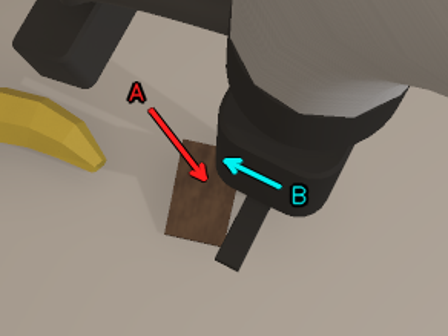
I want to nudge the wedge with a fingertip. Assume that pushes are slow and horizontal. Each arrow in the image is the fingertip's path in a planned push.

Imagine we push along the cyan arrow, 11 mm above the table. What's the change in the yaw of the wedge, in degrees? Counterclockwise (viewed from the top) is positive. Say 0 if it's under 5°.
29
